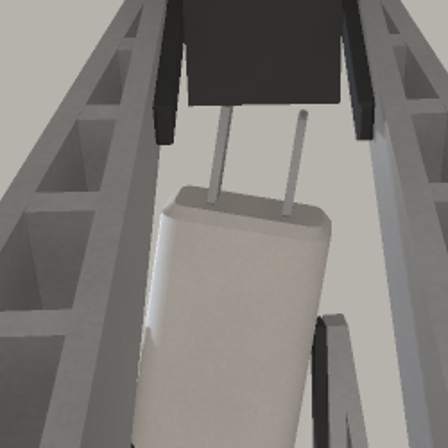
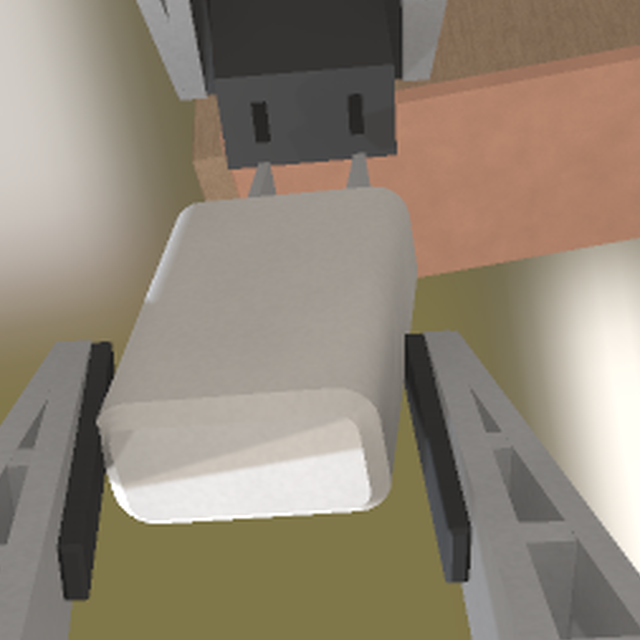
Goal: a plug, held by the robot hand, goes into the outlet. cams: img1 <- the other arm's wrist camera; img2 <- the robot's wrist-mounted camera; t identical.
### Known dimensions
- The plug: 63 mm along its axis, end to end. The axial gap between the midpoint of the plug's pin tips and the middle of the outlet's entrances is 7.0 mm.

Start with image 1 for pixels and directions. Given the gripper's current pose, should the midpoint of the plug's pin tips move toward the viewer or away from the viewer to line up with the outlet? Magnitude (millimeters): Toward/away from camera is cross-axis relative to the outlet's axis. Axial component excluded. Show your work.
Image 1: tip at (265, 107), outlet at (264, 81)
Image 2: tip at (316, 178), outlet at (308, 118)
Let g be the gap along the axis, d the offset away from image 1's camera, and s the offset to the right in image 1
s ≈ 0.2 mm
In image 1 it looks 4.2 mm out along the axis: 0.89 g - 0.46 d = 4.2
In image 2 it looks 7.8 mm out along the axis: 0.64 g + 0.77 d + 0.01 s = 7.8
Solving: g = 7.0 mm, d = 4.3 mm
Answer: 4.3 mm toward
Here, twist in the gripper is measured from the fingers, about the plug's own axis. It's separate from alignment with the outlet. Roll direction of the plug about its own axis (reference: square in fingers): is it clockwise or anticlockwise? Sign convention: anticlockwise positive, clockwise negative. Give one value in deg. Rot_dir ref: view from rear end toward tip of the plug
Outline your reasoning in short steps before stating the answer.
Across its tip, its midline runs from (223, 100) to (307, 114)
Square in the fingers, that would run from (223, 101) to (307, 112)
So it's rolled about 10° anticlockwise
Answer: +10
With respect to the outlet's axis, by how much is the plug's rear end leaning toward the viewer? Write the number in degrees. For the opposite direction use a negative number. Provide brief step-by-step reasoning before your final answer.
Tip at (265, 107)
50 mm back along its center line: (222, 380)
If it were straight, that would be at (269, 337)
The difference has a component of 52.0 px toward the viewer
At about 3.83 px/mm, that's 52.0 / 3.83 = 13.6 mm
Its rear end leans asin(13.6 / 50) = 16° that way, so its tip points away from the viewer
Answer: +16
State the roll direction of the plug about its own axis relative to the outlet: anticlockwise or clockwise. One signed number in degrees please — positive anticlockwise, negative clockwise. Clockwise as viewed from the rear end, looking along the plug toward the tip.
+6
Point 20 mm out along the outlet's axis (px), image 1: (266, 186)
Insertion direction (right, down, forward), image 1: [0.02, -0.88, -0.47]
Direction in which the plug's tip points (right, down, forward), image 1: [0.17, -0.97, -0.19]
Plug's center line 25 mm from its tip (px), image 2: (291, 274)
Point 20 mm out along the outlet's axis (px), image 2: (319, 224)
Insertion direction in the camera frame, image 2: [-0.12, -0.80, 0.58]
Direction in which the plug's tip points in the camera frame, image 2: [0.06, -0.62, 0.78]
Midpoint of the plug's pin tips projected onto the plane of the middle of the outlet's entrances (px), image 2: (312, 143)
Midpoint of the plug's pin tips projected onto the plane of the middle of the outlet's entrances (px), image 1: (265, 69)
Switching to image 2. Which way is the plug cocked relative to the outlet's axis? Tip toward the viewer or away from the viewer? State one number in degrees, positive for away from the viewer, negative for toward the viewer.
+16
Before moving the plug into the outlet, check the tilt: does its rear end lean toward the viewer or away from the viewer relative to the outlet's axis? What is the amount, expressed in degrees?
16° toward
